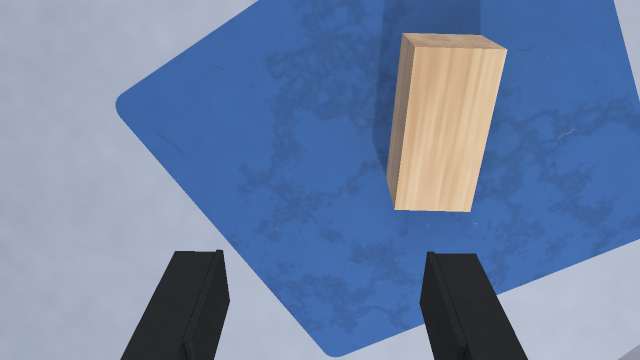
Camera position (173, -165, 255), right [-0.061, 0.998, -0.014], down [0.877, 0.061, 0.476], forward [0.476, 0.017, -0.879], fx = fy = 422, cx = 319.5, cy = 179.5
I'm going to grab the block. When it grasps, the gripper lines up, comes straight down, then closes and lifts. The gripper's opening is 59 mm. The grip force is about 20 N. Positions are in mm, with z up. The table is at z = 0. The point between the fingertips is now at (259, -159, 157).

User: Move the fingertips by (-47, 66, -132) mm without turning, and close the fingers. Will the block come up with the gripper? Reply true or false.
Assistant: true

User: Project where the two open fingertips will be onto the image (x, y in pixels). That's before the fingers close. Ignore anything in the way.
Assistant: (401, 44) and (513, 45)

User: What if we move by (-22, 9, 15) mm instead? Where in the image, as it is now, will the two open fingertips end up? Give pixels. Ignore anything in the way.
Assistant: (245, 252) and (485, 254)

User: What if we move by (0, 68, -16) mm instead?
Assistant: (438, 254) and (614, 256)

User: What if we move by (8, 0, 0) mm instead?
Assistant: (228, 296) and (418, 298)

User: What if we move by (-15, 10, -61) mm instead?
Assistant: (279, 148) and (423, 149)

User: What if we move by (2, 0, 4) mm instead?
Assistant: (224, 288) and (424, 290)

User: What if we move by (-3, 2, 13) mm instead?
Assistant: (222, 299) and (440, 302)

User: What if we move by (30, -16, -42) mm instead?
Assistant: (213, 260) and (353, 261)
